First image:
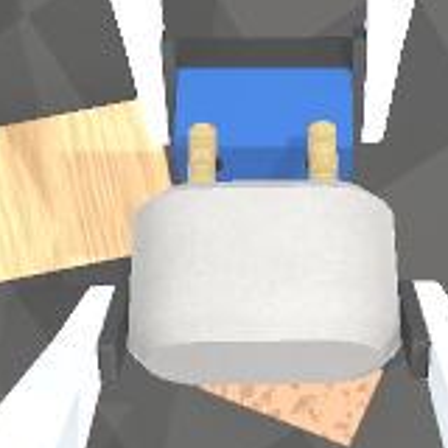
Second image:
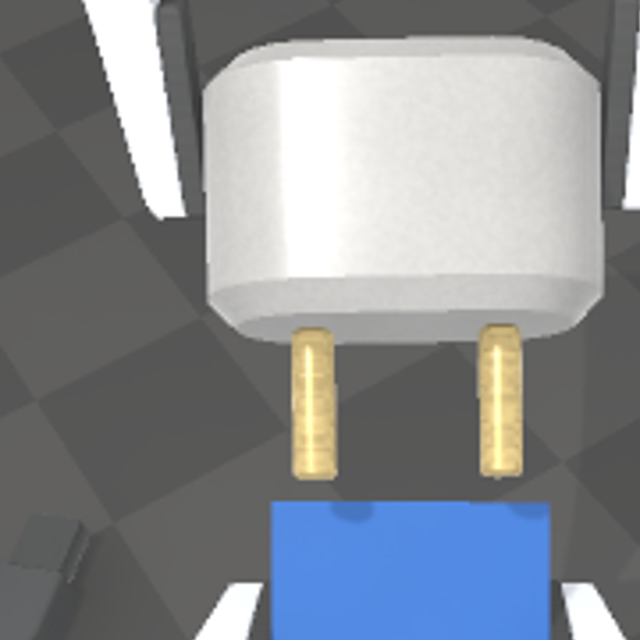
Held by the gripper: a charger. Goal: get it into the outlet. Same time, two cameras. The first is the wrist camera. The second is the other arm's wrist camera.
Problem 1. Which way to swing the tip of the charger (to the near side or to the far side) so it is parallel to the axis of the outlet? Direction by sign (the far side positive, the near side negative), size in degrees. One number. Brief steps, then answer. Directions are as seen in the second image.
Tip at (408, 477)
30 mm back along its center line: (403, 179)
If it were straight, that would be at (409, 177)
The difference has a component of 1.5 px to the far side
At about 2.76 px/mm, that's 1.5 / 2.76 = 0.5 mm
Its rear end leans asin(0.5 / 30) = 1° that way, so its tip points to the near side
=> 1
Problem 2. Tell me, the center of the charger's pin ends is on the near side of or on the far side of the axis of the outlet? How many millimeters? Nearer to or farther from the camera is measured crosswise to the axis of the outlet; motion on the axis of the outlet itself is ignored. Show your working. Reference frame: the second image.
The second image: tip at (408, 477), outlet at (411, 503)
The first image: tip at (262, 127), outlet at (263, 164)
Let g be the gap along the axis, d the offset away from the second image's camera, and s the offset to the right in the second image
s ≈ -0.3 mm
In the second image it looks 2.6 mm out along the axis: 1.0 g - 0.03 d = 2.6
In the first image it looks -5.9 mm out along the axis: 0.84 g + 0.54 d + 0.03 s = -5.9
Solving: g = 2.2 mm, d = -14.3 mm
=> near side, 14.3 mm
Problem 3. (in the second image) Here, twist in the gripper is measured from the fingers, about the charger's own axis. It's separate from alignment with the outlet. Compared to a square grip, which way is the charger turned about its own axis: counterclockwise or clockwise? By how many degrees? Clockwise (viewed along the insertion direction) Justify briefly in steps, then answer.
Across its tip, its midline runs from (295, 479) to (522, 475)
Square in the fingers, that would run from (295, 479) to (522, 475)
So it's rolled about 0°
=> 0°
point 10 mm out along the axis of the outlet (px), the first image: (263, 215)
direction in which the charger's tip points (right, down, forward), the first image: [0.00, -0.92, 0.39]
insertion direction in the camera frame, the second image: [0.00, 1.00, 0.06]
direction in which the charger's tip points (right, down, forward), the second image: [0.02, 1.00, 0.05]
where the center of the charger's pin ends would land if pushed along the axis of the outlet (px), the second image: (408, 499)
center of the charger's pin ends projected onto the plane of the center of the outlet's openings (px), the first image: (262, 116)
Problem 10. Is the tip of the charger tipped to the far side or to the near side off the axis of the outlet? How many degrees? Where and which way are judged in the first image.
near side, 1°
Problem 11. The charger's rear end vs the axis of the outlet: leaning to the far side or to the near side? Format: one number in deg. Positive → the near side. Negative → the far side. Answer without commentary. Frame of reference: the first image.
-1
